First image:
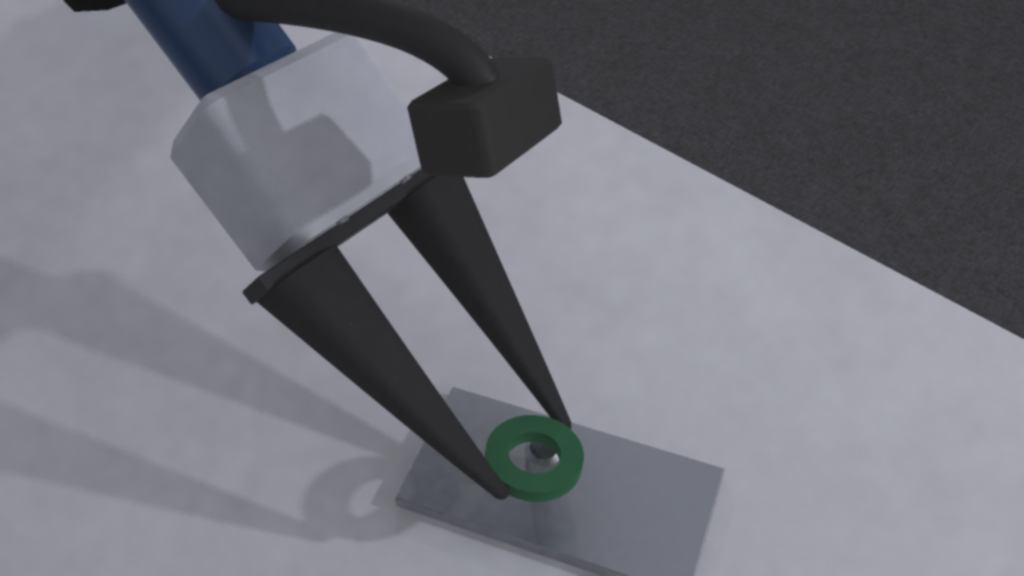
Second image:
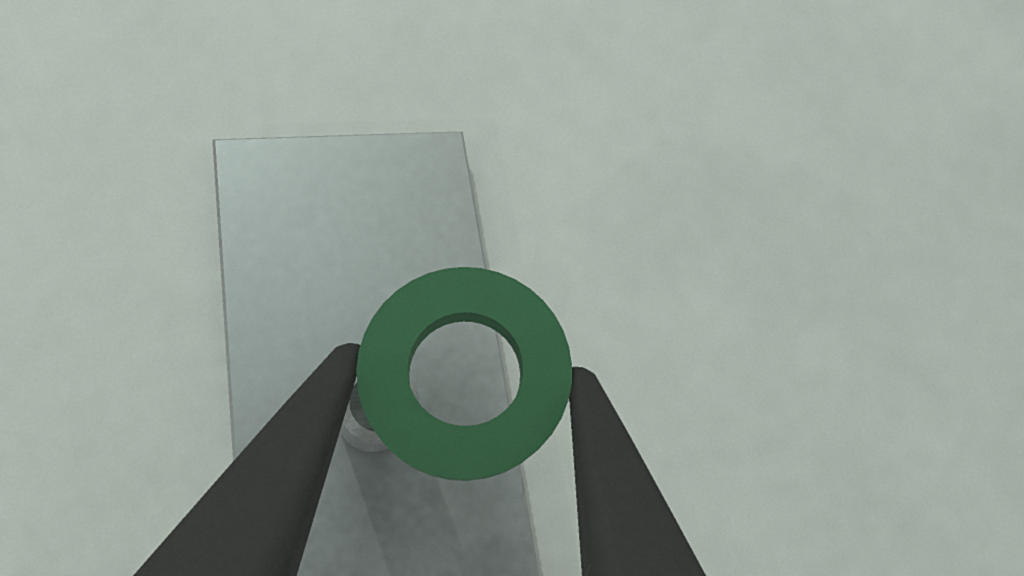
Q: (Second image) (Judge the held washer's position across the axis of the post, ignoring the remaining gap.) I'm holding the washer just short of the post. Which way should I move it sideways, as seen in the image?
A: Left.

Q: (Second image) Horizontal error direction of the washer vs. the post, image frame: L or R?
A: R

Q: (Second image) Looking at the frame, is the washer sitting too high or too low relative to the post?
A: Too high

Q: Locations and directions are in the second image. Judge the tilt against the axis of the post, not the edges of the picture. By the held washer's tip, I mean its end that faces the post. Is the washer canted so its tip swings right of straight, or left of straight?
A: Right
